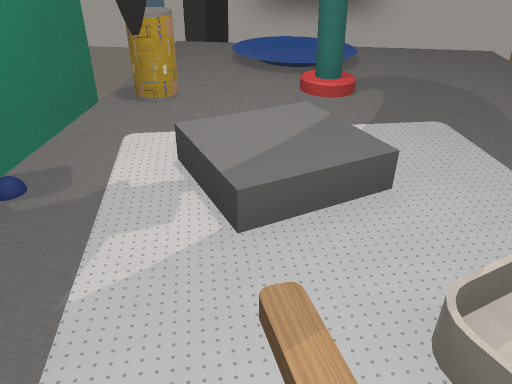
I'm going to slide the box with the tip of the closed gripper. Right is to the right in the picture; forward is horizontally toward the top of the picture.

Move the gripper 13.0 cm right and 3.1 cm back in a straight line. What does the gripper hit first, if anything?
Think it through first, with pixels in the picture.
Path of the gripper's tip: (135, 34) to (277, 43)
Height above the table: 13.0 cm to 13.0 cm
Nothing is in the way.
Answer: Nothing
